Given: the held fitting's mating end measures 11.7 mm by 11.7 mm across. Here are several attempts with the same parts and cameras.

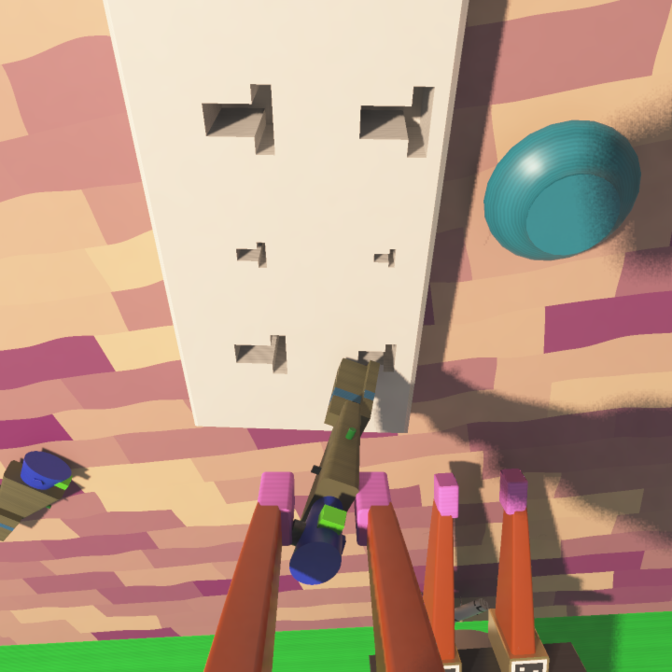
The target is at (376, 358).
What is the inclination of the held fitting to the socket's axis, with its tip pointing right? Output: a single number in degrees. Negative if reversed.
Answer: 8
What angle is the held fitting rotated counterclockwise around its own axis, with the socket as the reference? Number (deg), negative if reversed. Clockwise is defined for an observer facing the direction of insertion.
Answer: -16
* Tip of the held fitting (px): (357, 368)
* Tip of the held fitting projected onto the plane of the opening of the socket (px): (357, 364)
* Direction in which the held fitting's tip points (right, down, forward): [0.19, -0.63, 0.75]

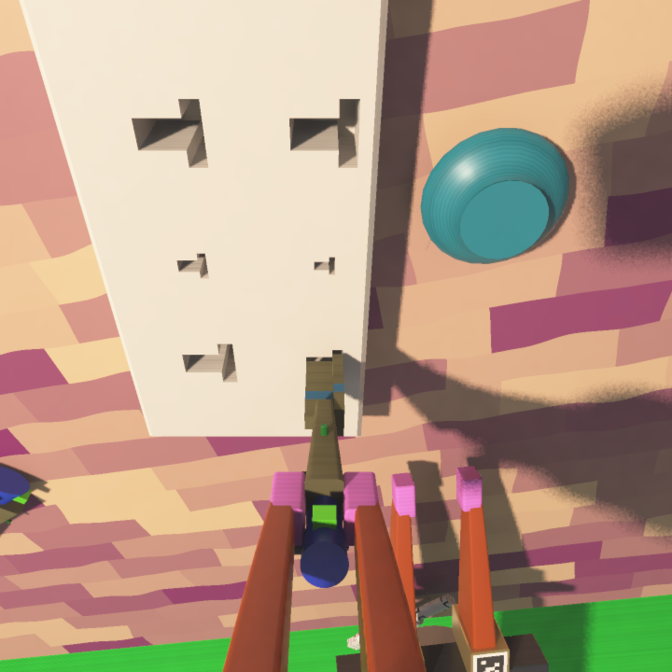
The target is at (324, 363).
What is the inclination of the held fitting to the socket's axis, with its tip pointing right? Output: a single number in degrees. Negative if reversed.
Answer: 0
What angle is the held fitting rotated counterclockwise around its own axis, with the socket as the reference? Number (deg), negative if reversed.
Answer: 0
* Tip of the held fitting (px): (324, 366)
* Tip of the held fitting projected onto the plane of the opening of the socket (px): (324, 363)
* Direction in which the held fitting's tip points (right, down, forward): [0.00, -0.65, 0.76]

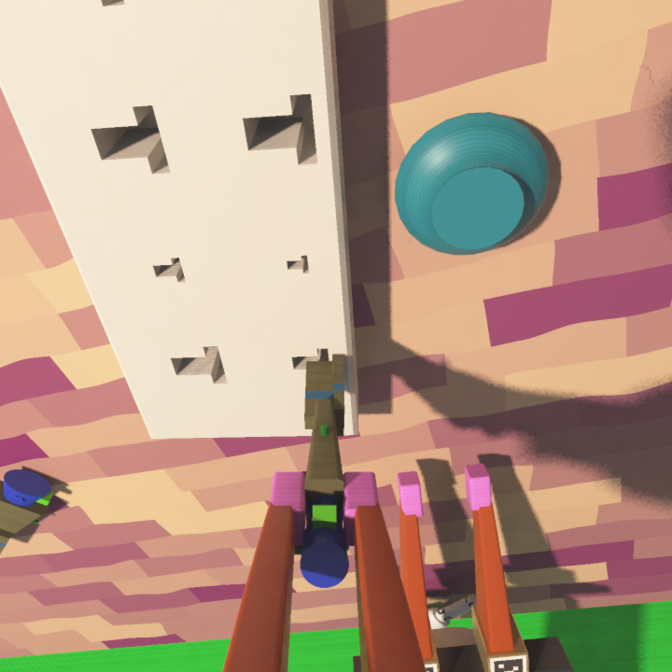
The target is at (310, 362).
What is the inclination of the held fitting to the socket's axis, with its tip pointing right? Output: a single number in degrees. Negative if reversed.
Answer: -3
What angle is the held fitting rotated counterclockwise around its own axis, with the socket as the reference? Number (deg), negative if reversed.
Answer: -5
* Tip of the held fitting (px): (324, 366)
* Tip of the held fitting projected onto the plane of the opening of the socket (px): (324, 365)
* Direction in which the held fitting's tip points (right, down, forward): [0.00, -0.65, 0.76]

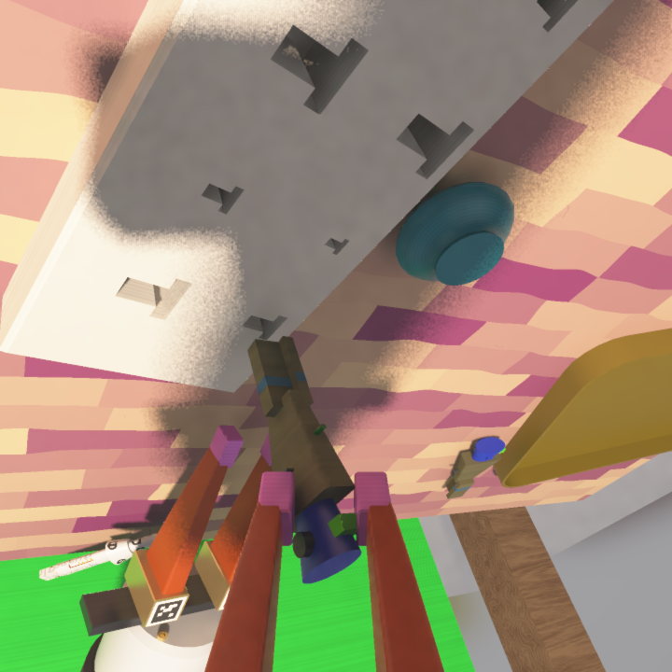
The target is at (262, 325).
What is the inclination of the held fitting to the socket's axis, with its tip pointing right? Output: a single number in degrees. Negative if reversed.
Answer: -1
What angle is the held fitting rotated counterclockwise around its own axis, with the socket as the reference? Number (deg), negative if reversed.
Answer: 7
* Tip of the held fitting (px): (267, 346)
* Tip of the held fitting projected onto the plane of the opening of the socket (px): (262, 325)
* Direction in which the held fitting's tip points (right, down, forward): [-0.28, -0.78, 0.57]

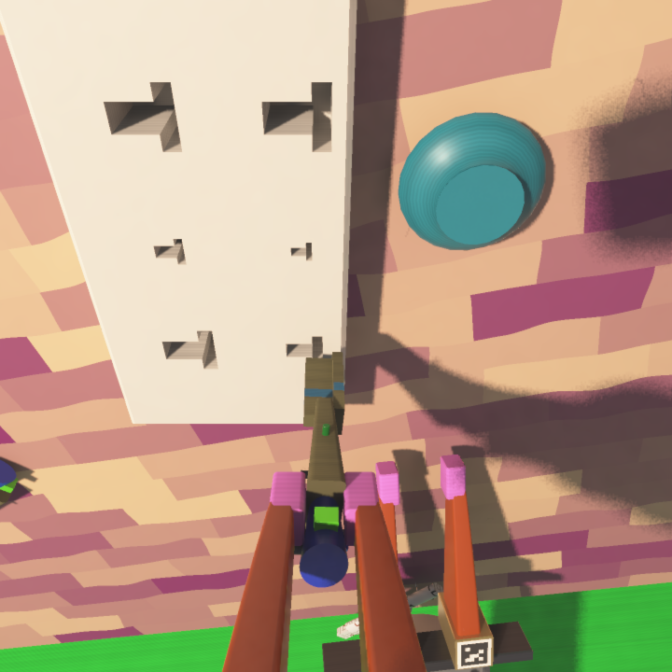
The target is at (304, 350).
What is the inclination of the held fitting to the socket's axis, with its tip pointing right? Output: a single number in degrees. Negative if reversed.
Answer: 0
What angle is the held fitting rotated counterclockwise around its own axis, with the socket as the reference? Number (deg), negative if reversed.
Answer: -3
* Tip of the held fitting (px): (323, 363)
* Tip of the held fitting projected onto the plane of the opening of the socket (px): (323, 354)
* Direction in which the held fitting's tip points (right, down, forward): [0.00, -0.66, 0.75]

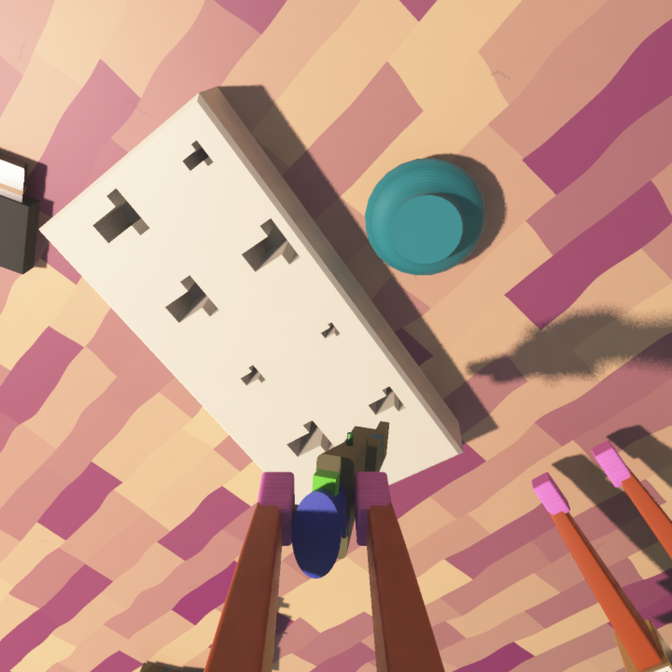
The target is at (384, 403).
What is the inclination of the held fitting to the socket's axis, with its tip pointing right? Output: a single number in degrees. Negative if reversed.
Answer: 9
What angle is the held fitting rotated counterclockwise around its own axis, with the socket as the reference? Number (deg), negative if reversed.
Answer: -36
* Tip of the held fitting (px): (371, 435)
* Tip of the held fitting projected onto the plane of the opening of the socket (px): (373, 386)
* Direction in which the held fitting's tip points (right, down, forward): [0.26, -0.17, 0.95]

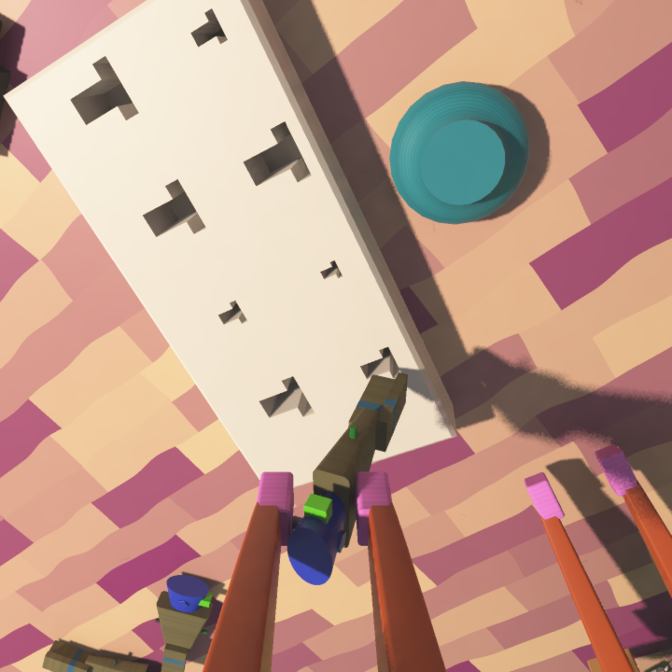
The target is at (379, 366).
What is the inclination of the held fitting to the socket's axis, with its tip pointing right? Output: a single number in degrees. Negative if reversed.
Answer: 15
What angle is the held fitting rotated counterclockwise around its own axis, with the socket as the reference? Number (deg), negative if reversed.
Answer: -28
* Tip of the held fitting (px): (389, 384)
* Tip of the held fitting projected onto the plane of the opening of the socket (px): (390, 368)
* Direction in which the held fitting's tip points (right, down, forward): [0.36, -0.53, 0.77]

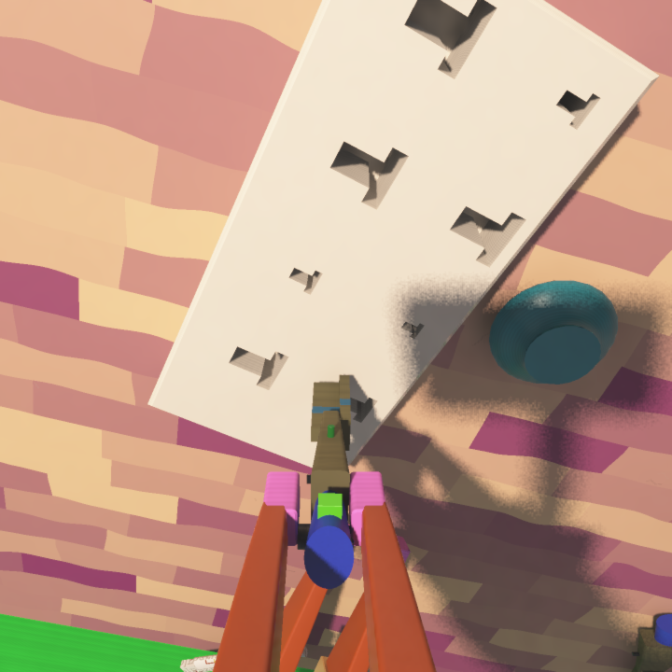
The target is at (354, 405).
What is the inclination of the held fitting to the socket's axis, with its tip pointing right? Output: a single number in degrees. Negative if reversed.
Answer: -2
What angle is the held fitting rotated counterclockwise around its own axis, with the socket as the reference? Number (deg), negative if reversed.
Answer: 26
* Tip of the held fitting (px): (331, 388)
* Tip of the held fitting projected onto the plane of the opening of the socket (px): (331, 379)
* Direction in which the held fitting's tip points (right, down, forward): [0.02, -0.50, 0.87]
